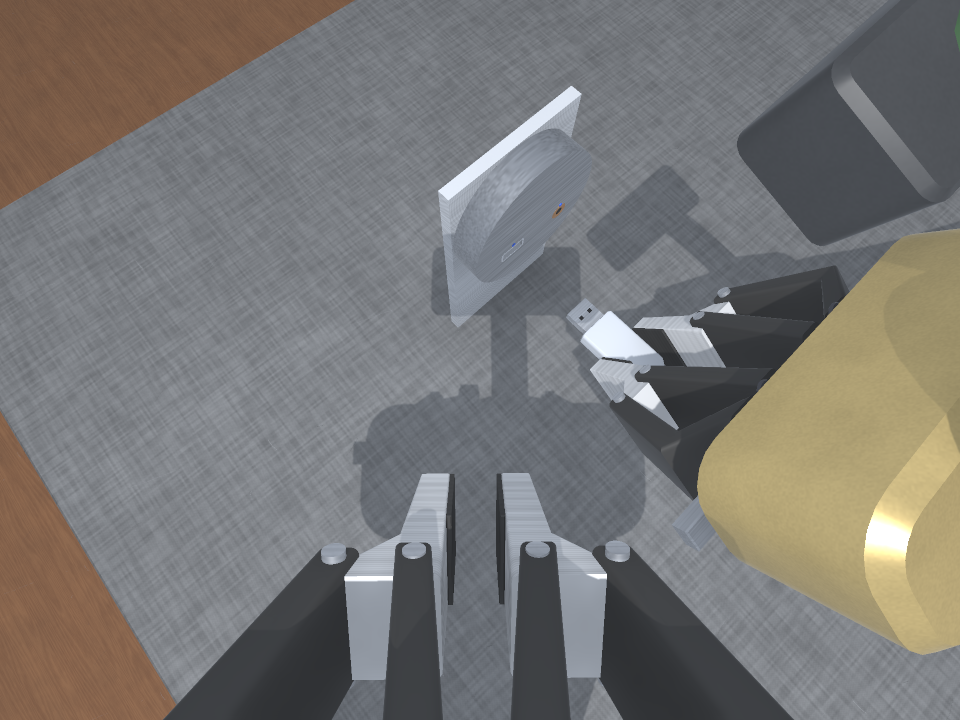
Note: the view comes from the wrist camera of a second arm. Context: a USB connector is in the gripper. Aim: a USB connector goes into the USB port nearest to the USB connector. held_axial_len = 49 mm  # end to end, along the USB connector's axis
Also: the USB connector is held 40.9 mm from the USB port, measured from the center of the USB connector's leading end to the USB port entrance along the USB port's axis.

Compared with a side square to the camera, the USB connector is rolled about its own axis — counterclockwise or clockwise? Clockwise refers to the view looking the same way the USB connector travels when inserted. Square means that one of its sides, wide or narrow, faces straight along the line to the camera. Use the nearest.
clockwise
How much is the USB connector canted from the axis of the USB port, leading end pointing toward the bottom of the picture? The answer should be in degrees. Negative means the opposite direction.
0
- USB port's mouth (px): [512, 250]
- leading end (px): [575, 307]
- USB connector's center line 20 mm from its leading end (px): [607, 337]
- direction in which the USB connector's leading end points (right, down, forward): [-0.69, -0.69, 0.22]
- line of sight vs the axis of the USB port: 72°
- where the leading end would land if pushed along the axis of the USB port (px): [512, 250]
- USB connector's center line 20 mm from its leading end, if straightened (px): [607, 337]
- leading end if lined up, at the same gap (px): [575, 307]
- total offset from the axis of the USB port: 0.2 mm
